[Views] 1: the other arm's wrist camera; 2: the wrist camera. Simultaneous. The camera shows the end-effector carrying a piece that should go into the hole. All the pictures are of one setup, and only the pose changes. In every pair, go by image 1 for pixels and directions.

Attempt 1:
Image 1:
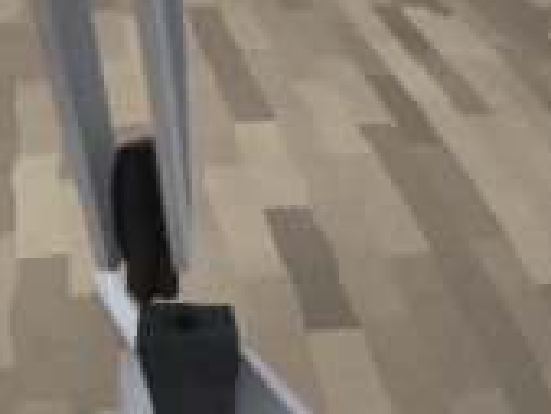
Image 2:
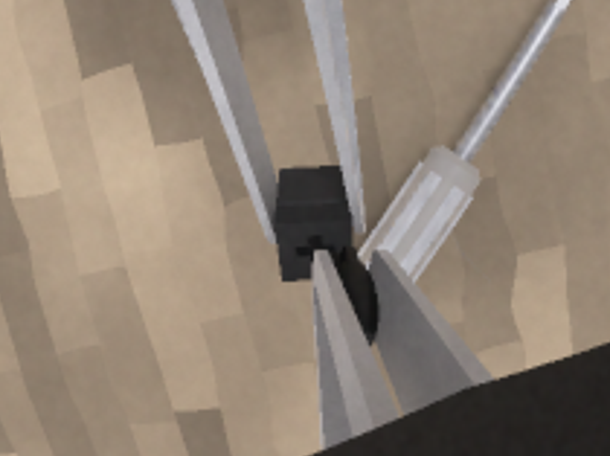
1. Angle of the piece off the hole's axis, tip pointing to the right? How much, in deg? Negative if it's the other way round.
5
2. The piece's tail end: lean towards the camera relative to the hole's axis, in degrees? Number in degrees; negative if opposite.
0
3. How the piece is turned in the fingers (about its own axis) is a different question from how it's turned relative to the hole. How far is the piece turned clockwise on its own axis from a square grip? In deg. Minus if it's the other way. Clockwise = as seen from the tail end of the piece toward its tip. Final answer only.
23
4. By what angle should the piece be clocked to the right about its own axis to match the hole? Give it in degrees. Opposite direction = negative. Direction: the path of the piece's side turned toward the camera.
30
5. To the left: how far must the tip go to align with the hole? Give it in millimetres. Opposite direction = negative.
-6
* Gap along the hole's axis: 6 mm

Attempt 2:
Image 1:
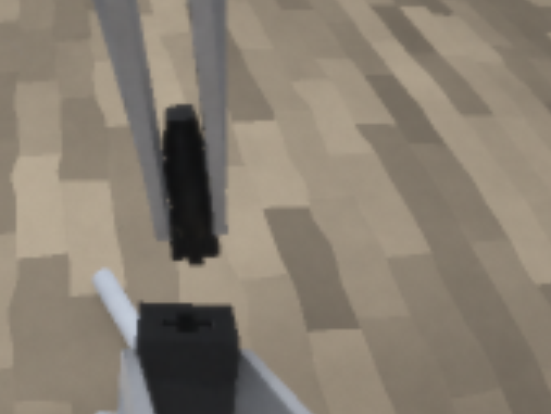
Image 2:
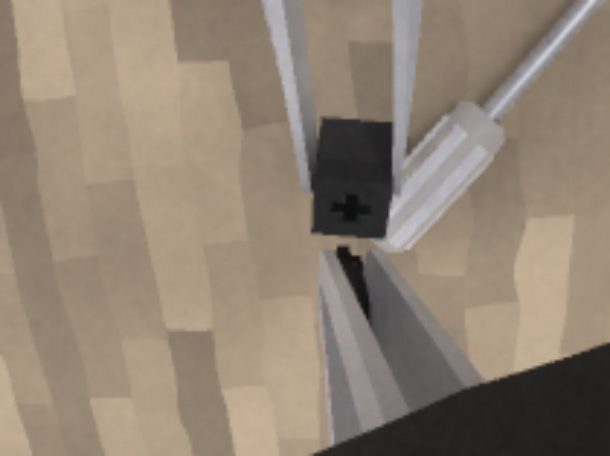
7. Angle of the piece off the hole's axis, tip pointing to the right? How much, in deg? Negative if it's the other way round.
8
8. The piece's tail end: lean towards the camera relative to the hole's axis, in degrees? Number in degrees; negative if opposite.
8
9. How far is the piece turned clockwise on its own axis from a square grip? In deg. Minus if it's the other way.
0
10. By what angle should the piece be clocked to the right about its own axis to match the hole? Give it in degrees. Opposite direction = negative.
1
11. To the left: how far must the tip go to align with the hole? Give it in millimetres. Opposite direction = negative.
1
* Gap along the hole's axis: 11 mm

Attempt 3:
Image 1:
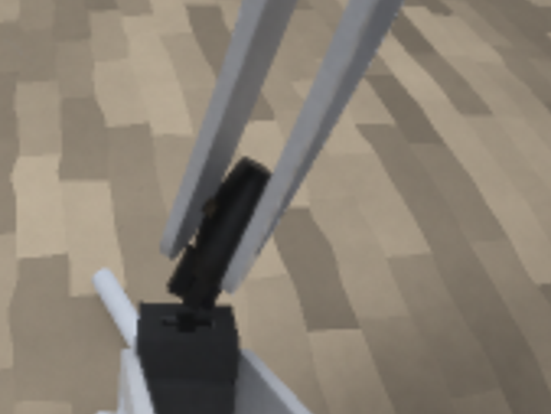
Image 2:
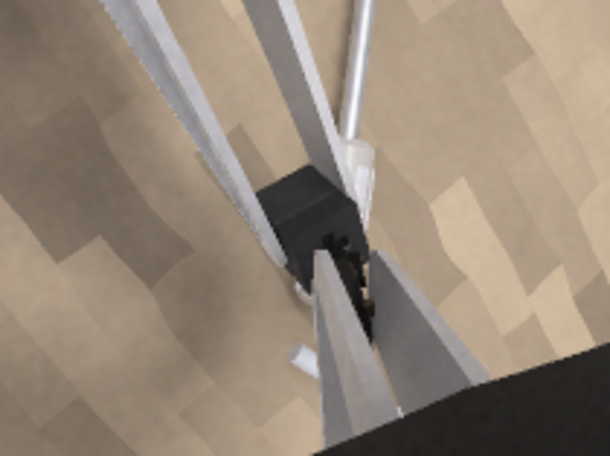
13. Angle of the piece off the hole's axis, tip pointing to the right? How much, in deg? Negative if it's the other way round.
-24
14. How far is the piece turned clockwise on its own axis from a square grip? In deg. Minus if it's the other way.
-20
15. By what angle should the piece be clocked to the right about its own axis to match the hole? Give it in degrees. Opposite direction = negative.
-1
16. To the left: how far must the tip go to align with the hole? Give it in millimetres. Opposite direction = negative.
0
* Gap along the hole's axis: 4 mm

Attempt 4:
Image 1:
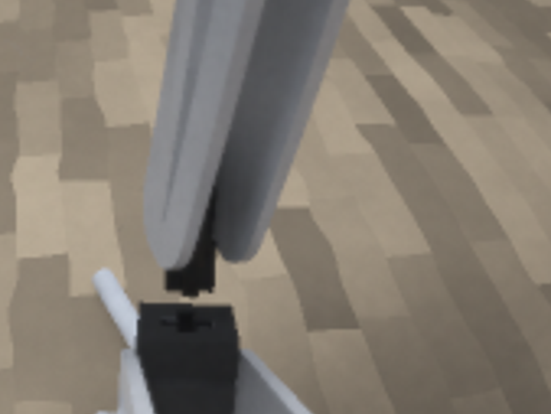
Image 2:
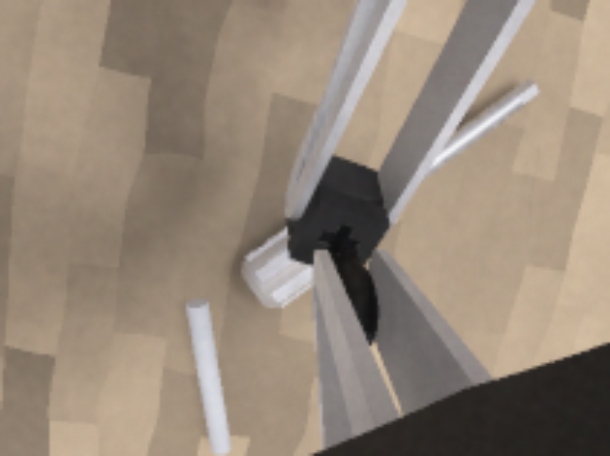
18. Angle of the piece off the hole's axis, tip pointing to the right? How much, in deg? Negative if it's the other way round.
0
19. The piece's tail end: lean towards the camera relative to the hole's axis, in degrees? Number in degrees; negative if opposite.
0
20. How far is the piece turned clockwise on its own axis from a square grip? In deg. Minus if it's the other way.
22
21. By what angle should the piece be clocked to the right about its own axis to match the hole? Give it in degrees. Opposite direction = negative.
0
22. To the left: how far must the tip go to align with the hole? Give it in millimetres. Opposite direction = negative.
0
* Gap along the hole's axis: 6 mm

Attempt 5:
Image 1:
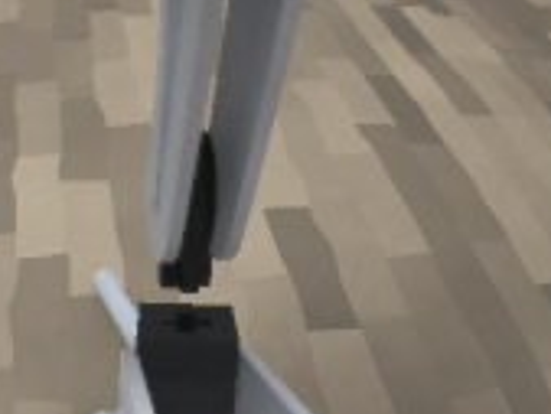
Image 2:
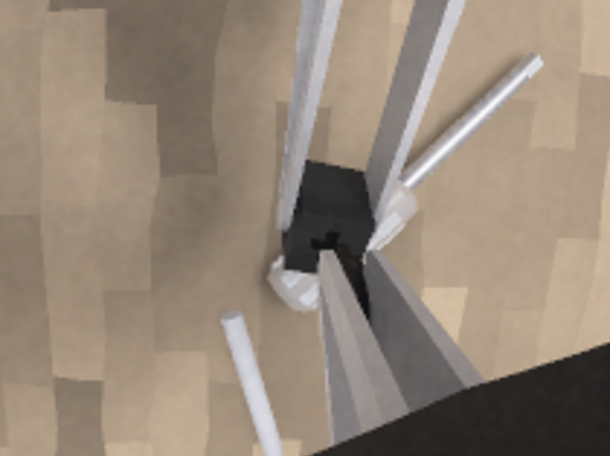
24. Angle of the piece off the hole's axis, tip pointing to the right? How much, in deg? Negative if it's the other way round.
0
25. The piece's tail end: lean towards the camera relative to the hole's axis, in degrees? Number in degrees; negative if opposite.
0
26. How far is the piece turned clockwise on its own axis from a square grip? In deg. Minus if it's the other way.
0
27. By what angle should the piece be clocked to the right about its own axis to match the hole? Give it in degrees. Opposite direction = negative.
-13
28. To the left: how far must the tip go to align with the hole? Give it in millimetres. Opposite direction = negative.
-1
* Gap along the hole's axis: 8 mm

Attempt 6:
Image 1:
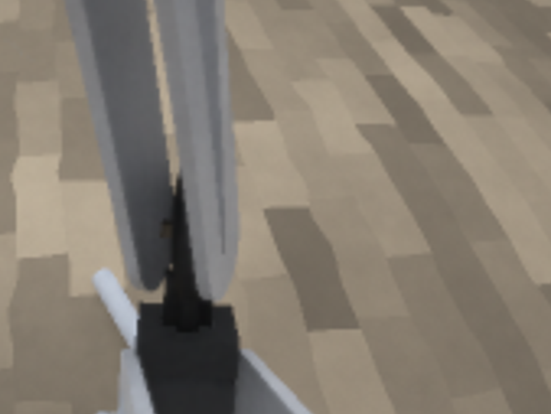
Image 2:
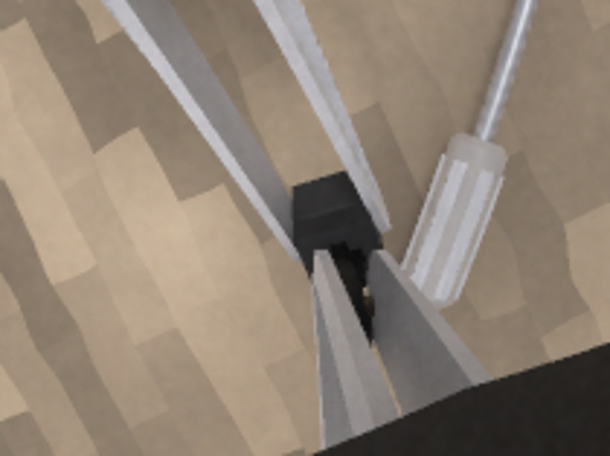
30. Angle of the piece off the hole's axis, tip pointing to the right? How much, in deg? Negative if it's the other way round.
0
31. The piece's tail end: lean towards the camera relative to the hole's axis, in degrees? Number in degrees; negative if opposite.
0
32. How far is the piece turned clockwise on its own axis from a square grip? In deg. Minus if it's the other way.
-21
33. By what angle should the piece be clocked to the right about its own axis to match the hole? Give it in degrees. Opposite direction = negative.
0
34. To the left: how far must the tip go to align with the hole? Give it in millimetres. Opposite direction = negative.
0
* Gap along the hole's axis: 0 mm
